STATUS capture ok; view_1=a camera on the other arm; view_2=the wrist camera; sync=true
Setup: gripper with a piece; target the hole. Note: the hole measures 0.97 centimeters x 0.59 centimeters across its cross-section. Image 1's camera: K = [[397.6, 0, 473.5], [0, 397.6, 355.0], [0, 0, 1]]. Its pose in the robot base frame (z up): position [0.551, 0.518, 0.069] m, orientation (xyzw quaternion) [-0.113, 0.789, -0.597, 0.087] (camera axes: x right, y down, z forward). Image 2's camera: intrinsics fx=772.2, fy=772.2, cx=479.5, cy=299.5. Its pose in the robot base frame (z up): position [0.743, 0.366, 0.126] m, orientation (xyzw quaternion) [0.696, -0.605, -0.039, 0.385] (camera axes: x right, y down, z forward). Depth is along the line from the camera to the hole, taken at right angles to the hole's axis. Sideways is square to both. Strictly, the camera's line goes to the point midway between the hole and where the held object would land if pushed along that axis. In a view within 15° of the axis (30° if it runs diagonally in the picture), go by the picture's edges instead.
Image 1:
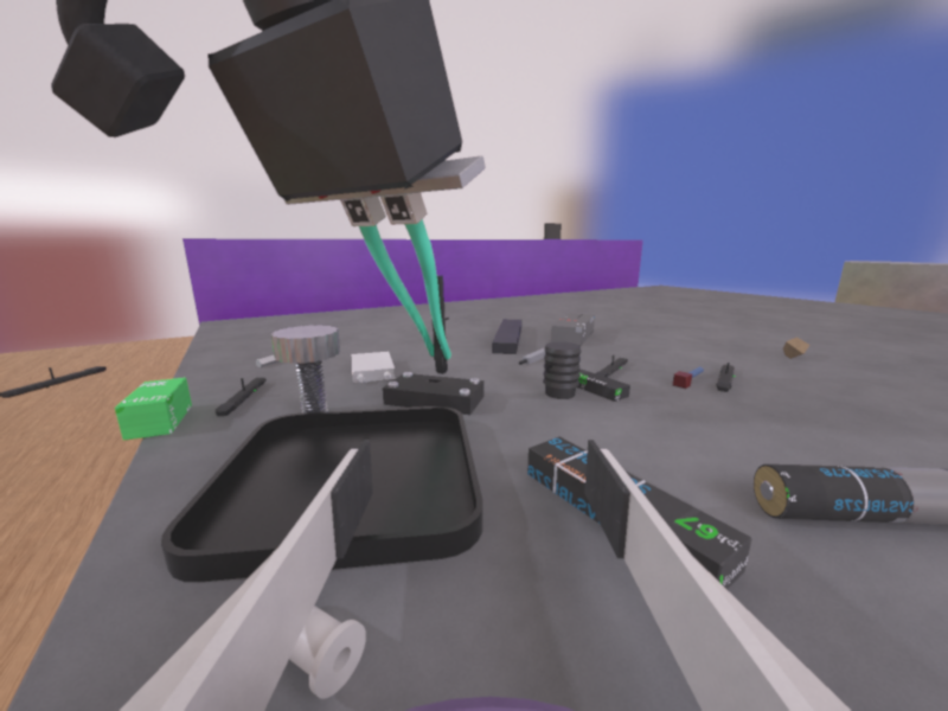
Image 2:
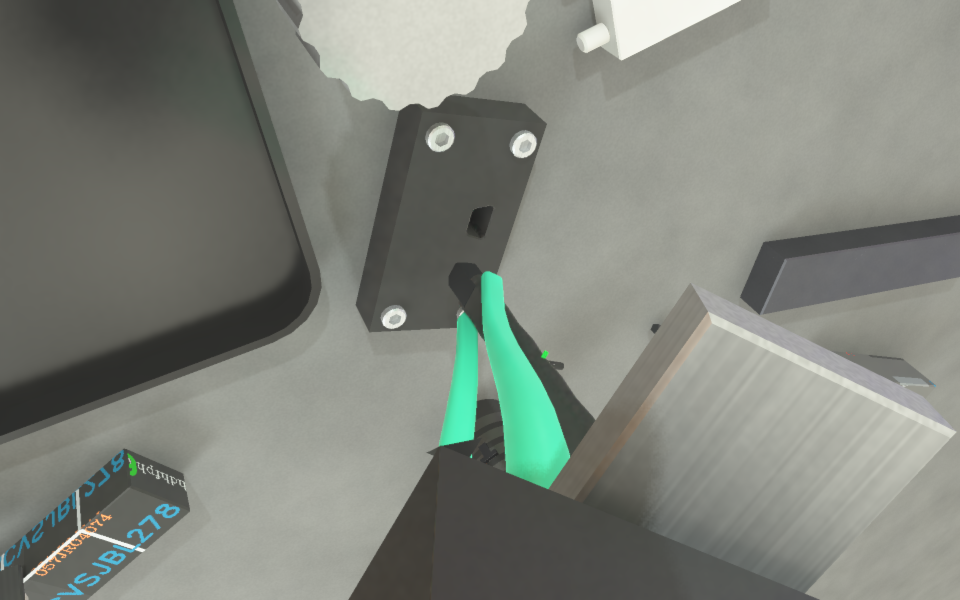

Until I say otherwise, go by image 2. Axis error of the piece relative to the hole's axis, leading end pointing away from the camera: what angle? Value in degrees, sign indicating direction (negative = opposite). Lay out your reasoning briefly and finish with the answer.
Leading end at [457, 271]
50 mm back along its center line: [553, 402]
If it were straight, that would be at [552, 406]
The difference has a component of 2.3 px towards the camera
At about 2.84 px/mm, that's 2.3 / 2.84 = 0.8 mm
Its tail end leans asin(0.8 / 50) = 1° that way, so its leading end points away from the camera
=> 1

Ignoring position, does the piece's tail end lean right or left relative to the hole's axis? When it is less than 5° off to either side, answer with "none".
none

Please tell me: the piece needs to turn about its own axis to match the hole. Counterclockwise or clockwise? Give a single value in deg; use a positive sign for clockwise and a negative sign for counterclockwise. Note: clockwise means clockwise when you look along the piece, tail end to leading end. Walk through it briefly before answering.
Across its leading end, its midline runs from [452, 280] to [462, 261]
Matched to the hole, that would run from [454, 280] to [460, 261]
So it's rolled about 13° clockwise
=> -13

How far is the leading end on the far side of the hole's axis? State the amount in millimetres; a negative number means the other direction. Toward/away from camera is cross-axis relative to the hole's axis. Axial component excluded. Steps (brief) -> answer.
Image 2: leading end at [457, 271], hole at [479, 222]
Image 1: leading end at [441, 373], hole at [433, 380]
Let g be the gap along the axis, d the offset away from image 2's camera, and s the offset to the right in image 2
s ≈ -12.1 mm
In image 2 it looks 5.9 mm out along the axis: 0.66 g + 0.75 d + 0.03 s = 5.9
In image 1 it looks 5.0 mm out along the axis: 0.94 g + 0.13 d + 0.3 s = 5.0
Solving: g = 9.1 mm, d = 0.3 mm
=> 0.3

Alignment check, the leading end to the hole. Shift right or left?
right
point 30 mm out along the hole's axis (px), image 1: [432, 340]
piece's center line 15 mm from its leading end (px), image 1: [440, 352]
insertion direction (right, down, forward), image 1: [0.00, 0.96, 0.27]
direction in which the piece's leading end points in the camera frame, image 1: [0.02, 0.96, 0.27]
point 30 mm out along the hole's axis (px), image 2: [533, 289]
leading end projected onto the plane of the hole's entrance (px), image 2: [443, 251]
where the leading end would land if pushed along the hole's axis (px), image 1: [441, 385]
